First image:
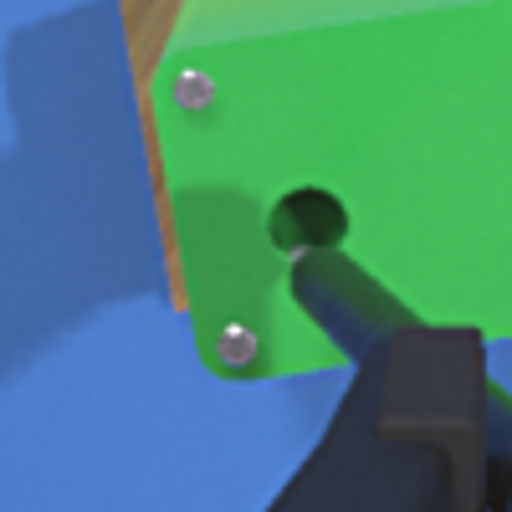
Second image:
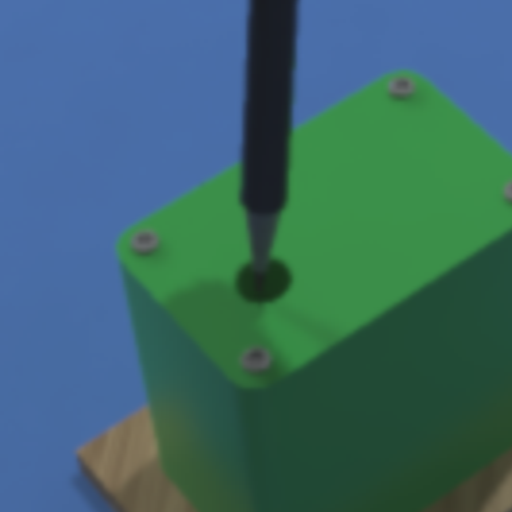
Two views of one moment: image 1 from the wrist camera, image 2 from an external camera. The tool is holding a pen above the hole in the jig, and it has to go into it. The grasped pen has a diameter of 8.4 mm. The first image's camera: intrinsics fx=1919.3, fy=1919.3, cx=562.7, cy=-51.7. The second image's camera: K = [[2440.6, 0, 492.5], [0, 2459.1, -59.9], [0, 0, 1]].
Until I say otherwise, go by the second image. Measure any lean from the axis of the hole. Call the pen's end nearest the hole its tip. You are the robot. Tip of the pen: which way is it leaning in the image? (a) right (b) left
b
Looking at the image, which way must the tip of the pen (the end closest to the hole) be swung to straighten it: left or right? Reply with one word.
right
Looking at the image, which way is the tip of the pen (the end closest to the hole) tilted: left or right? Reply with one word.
left
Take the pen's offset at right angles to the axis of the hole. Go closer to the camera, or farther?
Farther.
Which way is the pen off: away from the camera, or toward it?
toward
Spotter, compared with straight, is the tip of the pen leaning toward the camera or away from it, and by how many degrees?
Toward the camera, 10°
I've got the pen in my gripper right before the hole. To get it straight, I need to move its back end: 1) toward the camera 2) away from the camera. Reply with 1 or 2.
1
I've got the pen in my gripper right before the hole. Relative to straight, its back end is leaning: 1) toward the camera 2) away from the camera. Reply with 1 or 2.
2
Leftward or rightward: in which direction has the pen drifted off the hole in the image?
Leftward
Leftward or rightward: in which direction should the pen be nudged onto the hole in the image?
Rightward
